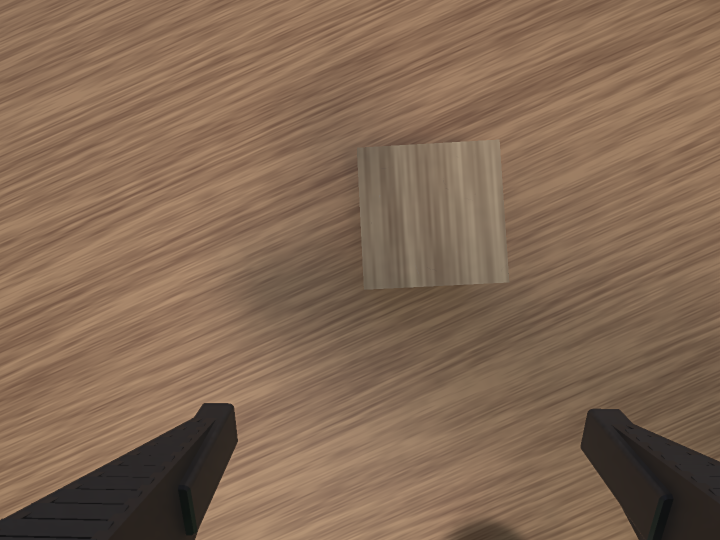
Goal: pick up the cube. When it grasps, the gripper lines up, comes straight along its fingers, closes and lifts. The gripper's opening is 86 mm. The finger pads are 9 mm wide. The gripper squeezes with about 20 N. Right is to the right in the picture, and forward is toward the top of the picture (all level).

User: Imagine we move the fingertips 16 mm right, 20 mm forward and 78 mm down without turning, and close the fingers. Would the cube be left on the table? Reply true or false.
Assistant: true

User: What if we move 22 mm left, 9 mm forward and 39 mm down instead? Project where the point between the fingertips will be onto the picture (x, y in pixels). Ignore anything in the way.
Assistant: [333, 361]

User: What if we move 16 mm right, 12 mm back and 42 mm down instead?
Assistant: [440, 418]
